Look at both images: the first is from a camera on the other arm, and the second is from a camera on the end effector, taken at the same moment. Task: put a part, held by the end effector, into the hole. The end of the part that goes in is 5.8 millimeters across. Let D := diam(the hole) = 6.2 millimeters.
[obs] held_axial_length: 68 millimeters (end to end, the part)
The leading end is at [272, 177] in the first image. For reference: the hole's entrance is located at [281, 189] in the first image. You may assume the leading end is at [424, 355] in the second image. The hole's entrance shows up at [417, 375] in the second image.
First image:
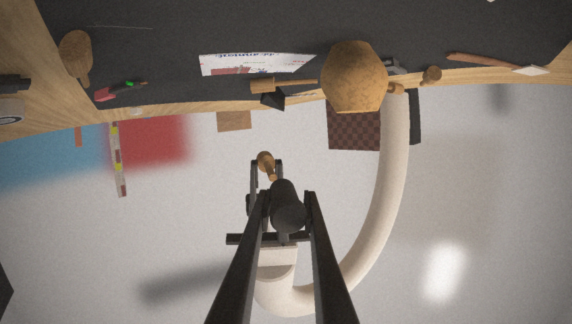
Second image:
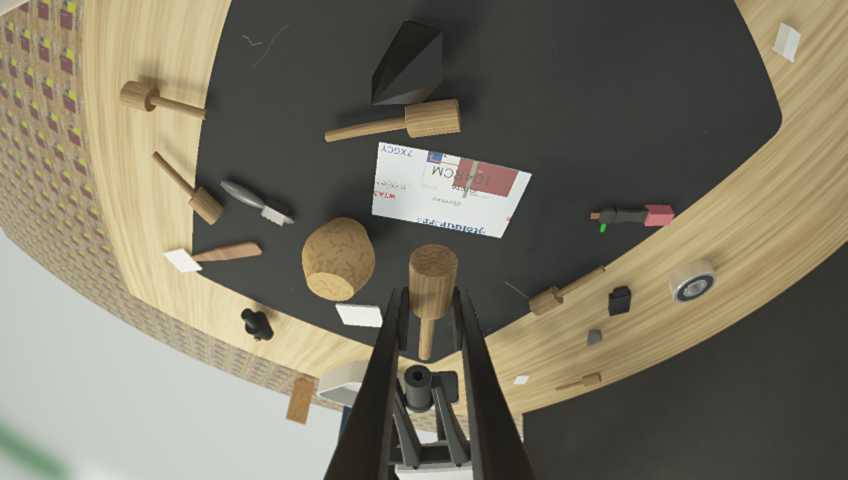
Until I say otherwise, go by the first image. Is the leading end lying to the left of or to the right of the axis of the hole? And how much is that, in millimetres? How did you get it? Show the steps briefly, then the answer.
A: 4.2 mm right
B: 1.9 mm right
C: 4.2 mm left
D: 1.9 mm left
Leading end at [272, 177], hole at [281, 189]
Gap along the axis ≈ 22.7 mm
Pushed straight in, it lands at [275, 191]
Its miss has a component of 6.9 px to the left
Scale that way ≈ 1.66 px/mm
Offset = 6.9 / 1.66 = 4.2 mm
Answer: C
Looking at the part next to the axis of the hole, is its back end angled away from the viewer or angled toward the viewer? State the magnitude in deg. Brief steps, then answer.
Leading end at [272, 177]
50 mm back along its center line: [266, 162]
If it were straight, that would be at [269, 157]
The difference has a component of 4.2 px away from the viewer
At about 1.06 px/mm, that's 4.2 / 1.06 = 4.0 mm
Its back end leans asin(4.0 / 50) = 5° that way, so its leading end points toward the viewer
Answer: Away, 5°
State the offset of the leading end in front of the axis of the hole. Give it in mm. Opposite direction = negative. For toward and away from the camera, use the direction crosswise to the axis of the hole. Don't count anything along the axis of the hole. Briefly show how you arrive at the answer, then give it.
Leading end at [272, 177], hole at [281, 189]
Gap along the axis ≈ 22.7 mm
Pushed straight in, it lands at [275, 191]
Its miss has a component of 0.4 px away from the viewer
Scale that way ≈ 1.5 px/mm
Offset = 0.4 / 1.5 = 0.3 mm
Answer: -0.3
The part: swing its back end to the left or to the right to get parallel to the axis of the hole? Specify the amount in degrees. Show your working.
Leading end at [272, 177]
50 mm back along its center line: [266, 162]
If it were straight, that would be at [269, 157]
The difference has a component of 4.2 px to the left
At about 1.1 px/mm, that's 4.2 / 1.1 = 3.8 mm
Its back end leans asin(3.8 / 50) = 4° that way, so its leading end points to the right
Answer: Right, 4°
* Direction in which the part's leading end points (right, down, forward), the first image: [0.18, 0.21, -0.96]
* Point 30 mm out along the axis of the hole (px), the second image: [416, 345]
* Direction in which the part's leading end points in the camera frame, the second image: [-0.05, 0.73, 0.68]
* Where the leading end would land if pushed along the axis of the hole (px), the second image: [425, 377]
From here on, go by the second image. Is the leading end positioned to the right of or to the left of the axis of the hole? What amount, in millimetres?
Right, 4.0 mm
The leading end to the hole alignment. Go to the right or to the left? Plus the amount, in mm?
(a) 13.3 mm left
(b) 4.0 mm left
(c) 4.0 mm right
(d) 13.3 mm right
b
